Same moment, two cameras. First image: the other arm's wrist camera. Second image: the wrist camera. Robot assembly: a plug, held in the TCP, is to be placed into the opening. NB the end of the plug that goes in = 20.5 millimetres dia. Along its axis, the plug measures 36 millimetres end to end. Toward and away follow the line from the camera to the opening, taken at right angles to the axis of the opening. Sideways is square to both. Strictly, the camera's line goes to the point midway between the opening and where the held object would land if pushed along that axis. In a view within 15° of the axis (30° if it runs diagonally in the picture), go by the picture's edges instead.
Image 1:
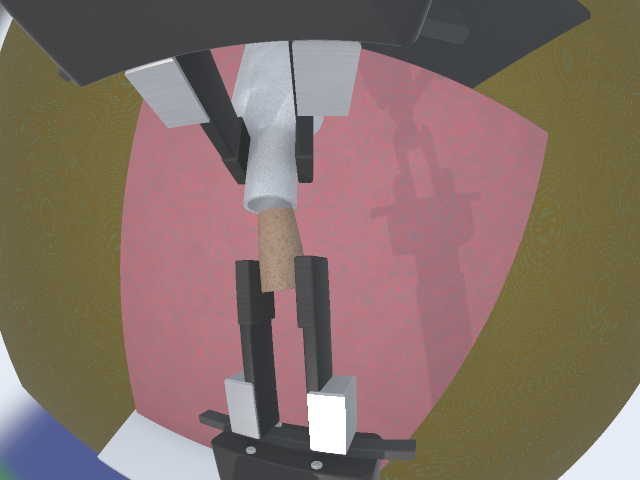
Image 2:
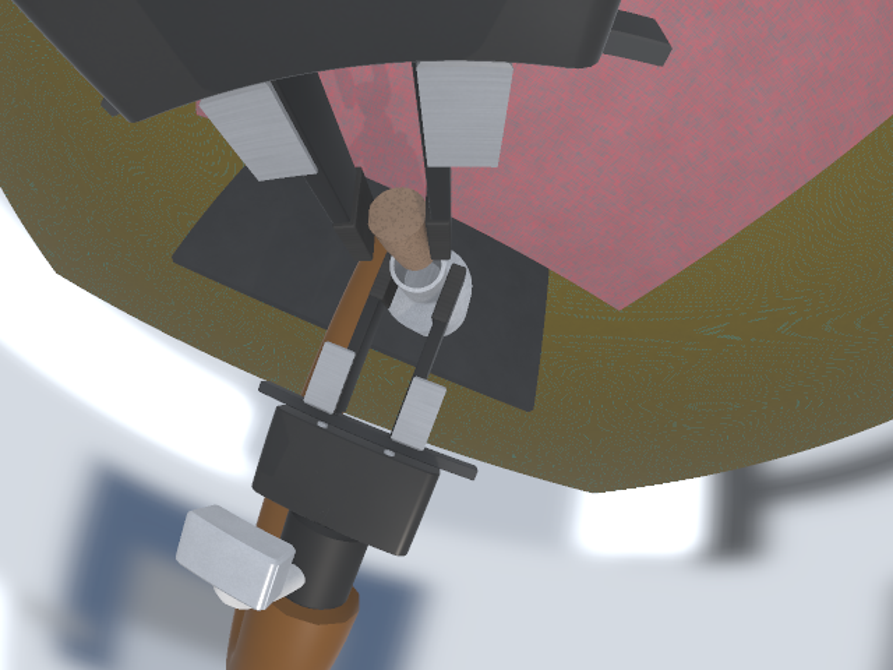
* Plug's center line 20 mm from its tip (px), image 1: (281, 254)
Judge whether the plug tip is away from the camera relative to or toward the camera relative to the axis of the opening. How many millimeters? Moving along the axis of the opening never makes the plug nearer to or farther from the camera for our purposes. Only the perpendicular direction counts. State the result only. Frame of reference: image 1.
Away, 4.3 mm
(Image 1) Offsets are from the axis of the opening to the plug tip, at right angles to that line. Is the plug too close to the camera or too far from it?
Too far
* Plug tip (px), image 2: (416, 252)
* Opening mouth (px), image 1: (270, 206)
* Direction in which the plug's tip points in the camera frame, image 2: [0.14, 0.17, 0.98]
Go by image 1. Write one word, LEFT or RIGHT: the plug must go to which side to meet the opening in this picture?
LEFT
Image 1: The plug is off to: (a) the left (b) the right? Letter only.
b
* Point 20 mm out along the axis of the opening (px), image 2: (412, 252)
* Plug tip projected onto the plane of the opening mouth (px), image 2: (416, 253)
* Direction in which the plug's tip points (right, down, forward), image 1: [-0.14, -0.98, 0.15]
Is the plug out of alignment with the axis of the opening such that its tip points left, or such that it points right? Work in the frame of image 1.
Left
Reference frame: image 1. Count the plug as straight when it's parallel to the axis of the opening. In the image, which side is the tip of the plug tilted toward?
Left
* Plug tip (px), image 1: (276, 213)
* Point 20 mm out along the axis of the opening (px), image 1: (268, 248)
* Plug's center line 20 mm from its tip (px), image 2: (406, 232)
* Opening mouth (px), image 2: (417, 264)
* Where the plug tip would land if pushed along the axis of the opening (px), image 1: (276, 210)
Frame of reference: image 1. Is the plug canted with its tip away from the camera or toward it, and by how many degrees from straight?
Tip toward the camera, 4°
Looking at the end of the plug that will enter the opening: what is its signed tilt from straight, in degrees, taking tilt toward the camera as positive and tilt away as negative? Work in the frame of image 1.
4°
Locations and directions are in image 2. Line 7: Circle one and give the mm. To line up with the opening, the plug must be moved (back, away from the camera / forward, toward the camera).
Forward, toward the camera, 5.0 mm
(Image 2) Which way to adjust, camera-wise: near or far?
Near.
